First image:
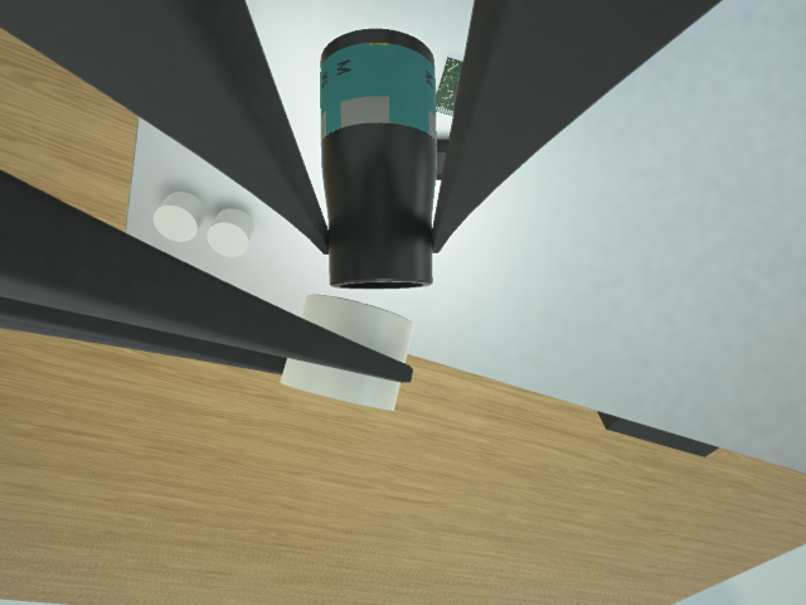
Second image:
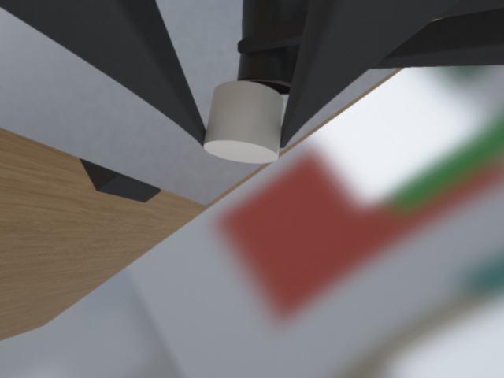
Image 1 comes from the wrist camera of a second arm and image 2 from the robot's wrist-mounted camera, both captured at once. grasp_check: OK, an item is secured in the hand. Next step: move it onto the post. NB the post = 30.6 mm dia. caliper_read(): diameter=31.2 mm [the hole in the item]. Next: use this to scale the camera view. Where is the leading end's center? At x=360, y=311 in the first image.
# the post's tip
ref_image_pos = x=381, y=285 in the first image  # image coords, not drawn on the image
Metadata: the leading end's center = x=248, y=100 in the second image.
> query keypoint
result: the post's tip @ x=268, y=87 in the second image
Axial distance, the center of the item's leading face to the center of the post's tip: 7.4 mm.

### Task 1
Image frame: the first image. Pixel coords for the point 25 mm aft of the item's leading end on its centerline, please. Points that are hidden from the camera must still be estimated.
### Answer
x=338, y=392
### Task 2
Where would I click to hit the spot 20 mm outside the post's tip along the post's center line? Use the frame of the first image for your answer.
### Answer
x=382, y=353
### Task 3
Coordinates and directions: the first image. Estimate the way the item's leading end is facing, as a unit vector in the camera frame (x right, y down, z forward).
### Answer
[0.24, -0.95, 0.21]
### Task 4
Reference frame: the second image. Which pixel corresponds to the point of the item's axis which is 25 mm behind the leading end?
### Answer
x=241, y=150
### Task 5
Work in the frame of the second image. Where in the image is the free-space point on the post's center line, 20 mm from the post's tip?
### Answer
x=262, y=129
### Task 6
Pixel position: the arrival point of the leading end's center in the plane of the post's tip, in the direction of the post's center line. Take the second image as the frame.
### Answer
x=251, y=83
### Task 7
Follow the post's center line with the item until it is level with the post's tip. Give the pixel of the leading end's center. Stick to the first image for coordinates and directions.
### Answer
x=360, y=287
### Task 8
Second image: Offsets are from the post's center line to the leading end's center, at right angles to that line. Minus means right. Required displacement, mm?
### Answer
-8.3 mm
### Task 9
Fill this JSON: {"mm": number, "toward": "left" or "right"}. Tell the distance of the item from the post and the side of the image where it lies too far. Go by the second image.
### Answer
{"mm": 8.3, "toward": "left"}
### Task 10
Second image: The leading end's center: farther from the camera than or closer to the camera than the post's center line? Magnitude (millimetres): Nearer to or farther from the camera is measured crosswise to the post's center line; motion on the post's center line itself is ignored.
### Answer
Closer, 3.0 mm
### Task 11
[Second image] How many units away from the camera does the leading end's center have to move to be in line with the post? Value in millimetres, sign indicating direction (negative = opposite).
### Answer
3.0
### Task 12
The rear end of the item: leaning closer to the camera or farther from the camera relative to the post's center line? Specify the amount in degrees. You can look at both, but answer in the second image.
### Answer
Closer, 17°
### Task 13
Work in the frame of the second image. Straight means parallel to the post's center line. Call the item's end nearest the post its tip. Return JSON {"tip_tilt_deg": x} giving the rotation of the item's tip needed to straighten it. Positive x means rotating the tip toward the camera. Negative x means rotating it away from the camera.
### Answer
{"tip_tilt_deg": 17}
